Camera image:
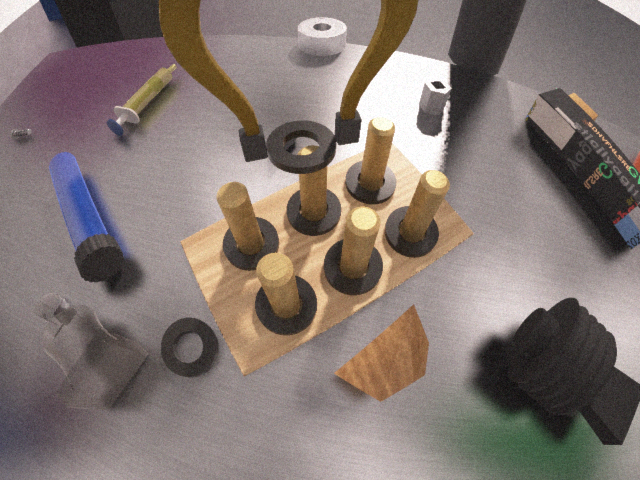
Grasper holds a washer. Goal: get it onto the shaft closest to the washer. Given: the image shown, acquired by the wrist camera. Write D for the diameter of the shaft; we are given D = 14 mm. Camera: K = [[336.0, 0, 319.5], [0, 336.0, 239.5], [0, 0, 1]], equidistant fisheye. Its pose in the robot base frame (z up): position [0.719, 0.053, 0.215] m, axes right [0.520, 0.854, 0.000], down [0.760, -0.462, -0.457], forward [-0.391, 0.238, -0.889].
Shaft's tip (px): (312, 153)
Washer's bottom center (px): (301, 149)
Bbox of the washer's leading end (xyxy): [267, 127, 336, 174]
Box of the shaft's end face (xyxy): [301, 145, 323, 161]
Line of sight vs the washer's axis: 46°
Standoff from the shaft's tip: 1.2 mm
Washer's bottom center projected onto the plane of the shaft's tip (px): (301, 150)

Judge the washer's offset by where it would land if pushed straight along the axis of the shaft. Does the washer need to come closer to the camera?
Yes.

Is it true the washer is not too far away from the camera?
No

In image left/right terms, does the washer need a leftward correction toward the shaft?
No

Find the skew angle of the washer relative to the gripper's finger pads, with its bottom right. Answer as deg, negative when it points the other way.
-2

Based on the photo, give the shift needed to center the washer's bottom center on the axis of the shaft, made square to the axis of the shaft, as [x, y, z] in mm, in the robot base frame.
[3.8, 3.3, 0.0]

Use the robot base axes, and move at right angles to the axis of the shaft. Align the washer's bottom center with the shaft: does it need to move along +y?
Yes

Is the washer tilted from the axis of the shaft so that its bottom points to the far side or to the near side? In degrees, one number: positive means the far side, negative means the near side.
-4

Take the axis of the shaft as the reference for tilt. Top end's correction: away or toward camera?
toward

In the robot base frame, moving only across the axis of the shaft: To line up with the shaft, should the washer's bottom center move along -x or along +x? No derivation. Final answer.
+x

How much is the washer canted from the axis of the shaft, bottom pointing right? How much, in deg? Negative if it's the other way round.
-1

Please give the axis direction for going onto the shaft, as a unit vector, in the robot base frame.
[0.00, 0.00, -1.00]
